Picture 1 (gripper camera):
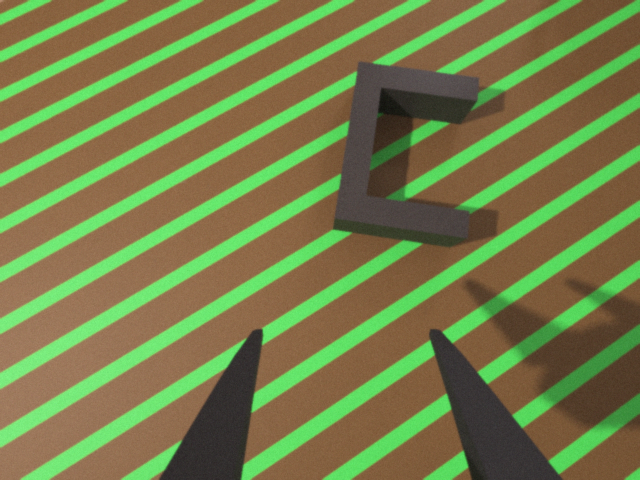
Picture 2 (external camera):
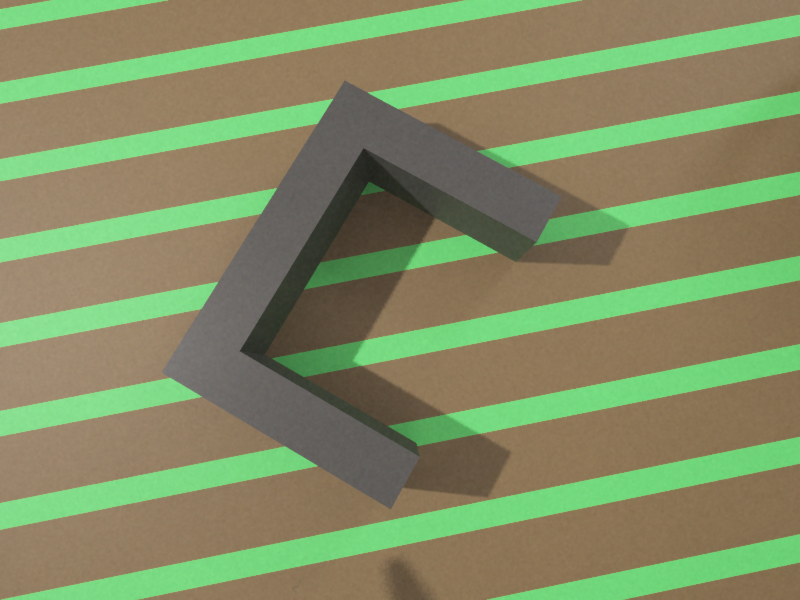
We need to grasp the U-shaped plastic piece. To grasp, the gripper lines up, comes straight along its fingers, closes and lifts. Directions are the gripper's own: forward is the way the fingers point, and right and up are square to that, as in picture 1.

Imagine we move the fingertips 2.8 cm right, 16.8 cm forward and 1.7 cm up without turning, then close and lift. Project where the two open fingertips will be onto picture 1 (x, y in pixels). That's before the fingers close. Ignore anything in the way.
[328, 144] and [413, 144]

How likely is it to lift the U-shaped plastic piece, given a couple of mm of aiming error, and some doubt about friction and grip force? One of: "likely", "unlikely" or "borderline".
likely
